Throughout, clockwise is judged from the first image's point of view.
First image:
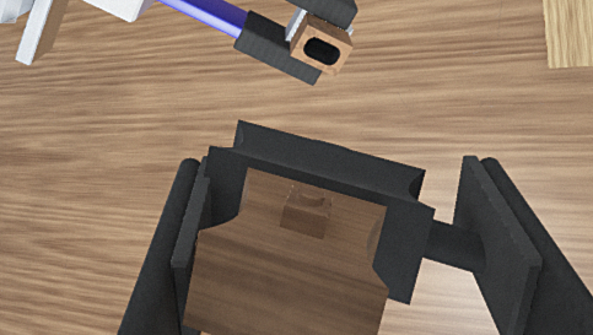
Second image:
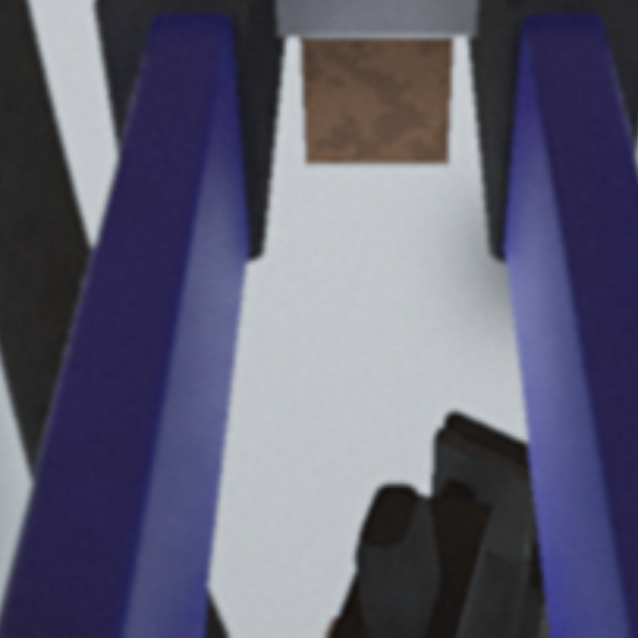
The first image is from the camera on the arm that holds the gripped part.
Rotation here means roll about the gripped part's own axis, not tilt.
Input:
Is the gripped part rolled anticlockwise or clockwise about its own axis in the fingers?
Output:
Clockwise
